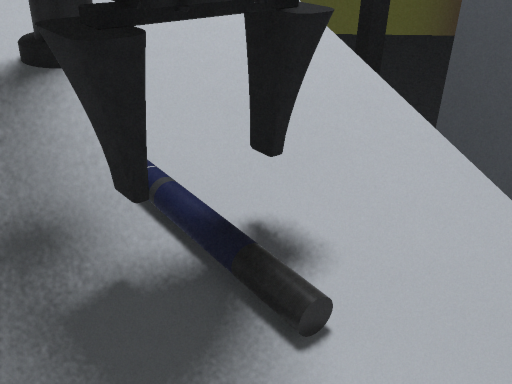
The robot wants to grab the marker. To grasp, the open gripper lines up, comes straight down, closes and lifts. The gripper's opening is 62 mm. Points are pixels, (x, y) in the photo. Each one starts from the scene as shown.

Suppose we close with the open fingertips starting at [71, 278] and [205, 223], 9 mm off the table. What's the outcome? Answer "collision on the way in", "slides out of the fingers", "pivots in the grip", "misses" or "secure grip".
collision on the way in

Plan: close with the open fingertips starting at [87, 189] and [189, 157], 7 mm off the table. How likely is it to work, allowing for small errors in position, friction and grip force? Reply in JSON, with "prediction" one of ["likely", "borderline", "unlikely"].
{"prediction": "likely"}

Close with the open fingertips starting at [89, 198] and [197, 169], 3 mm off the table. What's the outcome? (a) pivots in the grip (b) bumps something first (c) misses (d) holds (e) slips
d

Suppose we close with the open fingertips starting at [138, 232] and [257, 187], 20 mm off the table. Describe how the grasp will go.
The fingers miss it, and close on air.

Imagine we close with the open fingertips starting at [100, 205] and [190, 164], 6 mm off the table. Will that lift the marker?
Yes

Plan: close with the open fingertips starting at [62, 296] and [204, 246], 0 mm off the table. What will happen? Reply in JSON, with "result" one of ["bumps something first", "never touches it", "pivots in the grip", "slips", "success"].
{"result": "bumps something first"}
